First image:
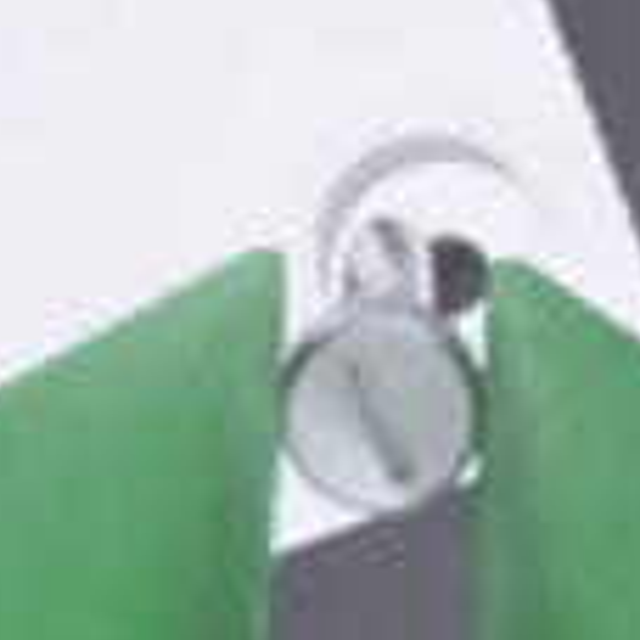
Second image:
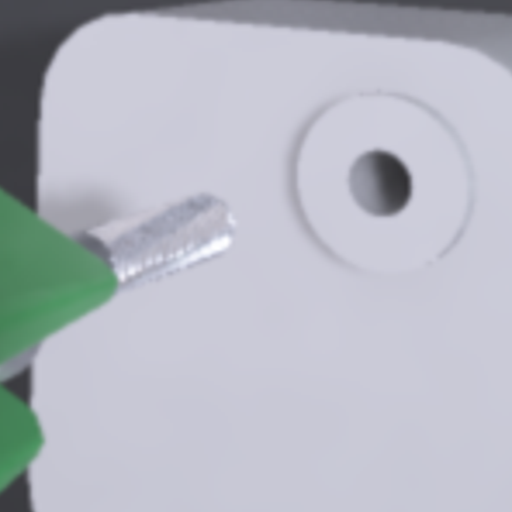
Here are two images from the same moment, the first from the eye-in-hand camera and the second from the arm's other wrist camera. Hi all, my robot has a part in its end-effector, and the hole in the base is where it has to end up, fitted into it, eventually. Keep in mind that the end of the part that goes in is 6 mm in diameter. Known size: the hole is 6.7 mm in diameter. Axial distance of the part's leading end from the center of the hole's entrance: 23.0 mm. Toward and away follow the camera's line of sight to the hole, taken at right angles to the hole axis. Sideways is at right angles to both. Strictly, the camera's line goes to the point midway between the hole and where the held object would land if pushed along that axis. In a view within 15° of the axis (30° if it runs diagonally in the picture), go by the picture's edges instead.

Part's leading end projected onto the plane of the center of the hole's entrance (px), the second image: (308, 189)
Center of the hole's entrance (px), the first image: (446, 276)
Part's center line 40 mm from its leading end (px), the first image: (381, 404)
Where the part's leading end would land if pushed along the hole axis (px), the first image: (391, 193)
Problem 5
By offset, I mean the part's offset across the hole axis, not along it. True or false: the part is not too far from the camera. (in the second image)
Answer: False
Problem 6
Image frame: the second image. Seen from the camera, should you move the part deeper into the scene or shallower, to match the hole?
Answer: Shallower
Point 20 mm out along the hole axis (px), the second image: (297, 214)
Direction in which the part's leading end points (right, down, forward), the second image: [0.55, 0.01, 0.83]
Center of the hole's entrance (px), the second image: (380, 183)
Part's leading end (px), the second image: (206, 224)
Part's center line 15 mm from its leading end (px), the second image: (127, 253)
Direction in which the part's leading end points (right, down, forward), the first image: [0.05, -0.25, 0.97]
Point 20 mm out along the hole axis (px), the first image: (449, 337)
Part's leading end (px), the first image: (388, 256)
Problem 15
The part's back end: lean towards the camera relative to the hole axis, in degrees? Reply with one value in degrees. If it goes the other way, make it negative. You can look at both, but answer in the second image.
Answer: 0
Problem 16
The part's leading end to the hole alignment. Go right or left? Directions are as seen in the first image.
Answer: Right
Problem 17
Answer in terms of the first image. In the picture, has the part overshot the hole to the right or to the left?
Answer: It has overshot to the left.
